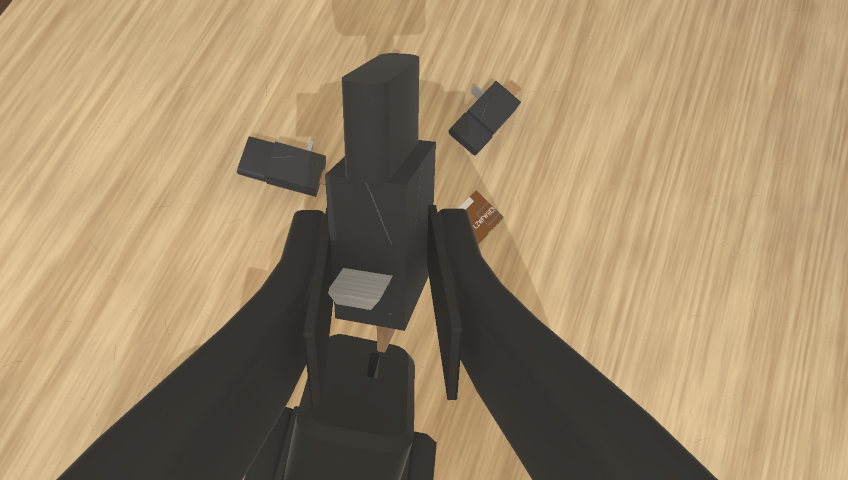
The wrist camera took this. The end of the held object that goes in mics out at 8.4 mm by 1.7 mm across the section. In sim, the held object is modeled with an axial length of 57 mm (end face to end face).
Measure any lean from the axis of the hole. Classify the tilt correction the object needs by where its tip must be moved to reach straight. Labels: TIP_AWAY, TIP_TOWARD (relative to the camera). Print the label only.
TIP_TOWARD
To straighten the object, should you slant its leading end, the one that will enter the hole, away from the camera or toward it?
toward
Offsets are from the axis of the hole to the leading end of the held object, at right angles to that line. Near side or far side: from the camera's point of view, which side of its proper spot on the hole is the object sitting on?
Near side
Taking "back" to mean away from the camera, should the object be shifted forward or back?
back
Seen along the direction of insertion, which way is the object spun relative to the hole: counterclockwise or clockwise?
It's spun clockwise.
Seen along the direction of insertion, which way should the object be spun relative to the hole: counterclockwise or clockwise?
It should be spun counterclockwise.
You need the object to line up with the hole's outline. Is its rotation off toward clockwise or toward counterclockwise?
It's off toward clockwise.
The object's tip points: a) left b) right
b
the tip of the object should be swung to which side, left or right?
left
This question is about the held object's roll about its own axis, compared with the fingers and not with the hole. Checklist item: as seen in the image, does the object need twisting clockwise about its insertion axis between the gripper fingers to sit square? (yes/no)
No
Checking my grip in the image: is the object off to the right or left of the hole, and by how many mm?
Right, 1 mm
